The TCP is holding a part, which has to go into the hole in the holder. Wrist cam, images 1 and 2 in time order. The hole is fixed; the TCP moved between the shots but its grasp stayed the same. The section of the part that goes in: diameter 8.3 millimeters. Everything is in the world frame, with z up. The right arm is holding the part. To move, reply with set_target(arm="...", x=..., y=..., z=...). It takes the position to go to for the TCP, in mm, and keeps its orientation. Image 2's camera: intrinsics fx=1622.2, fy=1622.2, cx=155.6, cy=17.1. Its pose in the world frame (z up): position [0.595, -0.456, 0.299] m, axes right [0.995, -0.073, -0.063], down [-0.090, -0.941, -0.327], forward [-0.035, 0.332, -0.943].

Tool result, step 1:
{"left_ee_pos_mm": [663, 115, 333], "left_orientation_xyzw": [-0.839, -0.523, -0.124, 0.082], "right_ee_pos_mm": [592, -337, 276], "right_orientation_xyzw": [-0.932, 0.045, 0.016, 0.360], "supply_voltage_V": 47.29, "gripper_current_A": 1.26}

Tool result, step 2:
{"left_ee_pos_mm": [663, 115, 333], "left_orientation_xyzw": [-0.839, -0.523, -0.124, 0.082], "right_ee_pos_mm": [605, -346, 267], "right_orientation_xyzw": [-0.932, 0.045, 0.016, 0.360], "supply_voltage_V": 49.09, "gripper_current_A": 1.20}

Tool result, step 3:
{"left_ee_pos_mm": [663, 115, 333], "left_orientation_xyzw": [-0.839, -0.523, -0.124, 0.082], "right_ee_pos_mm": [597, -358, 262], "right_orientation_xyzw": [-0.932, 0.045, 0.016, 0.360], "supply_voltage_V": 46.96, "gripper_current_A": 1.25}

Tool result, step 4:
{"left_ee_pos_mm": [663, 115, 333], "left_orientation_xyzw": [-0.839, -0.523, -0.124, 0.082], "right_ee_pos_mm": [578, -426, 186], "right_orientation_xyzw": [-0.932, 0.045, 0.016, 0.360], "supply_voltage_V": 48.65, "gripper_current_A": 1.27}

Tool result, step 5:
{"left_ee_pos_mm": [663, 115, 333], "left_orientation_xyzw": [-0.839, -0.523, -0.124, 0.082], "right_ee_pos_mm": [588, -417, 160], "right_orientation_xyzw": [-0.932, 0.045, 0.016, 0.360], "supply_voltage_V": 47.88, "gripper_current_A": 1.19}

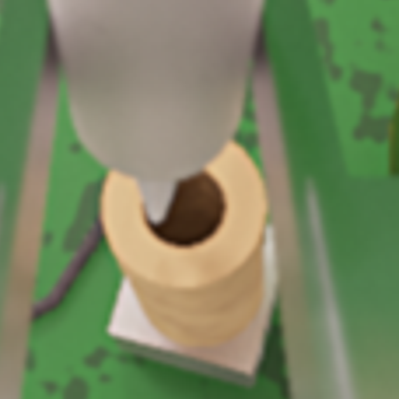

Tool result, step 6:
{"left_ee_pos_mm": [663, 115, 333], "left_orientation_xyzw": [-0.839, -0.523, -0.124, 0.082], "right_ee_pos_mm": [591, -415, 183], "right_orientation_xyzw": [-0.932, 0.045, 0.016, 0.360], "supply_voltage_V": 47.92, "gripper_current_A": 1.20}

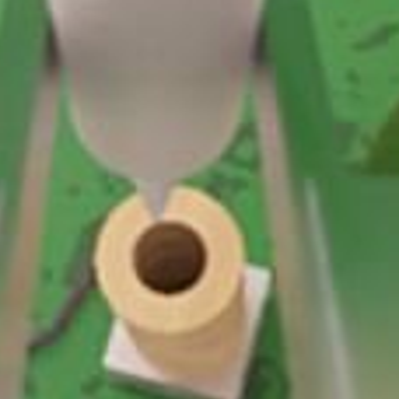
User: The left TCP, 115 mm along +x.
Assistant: set_target(arm="left", x=778, y=115, z=333)

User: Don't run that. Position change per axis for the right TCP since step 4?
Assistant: [13, 11, -3]
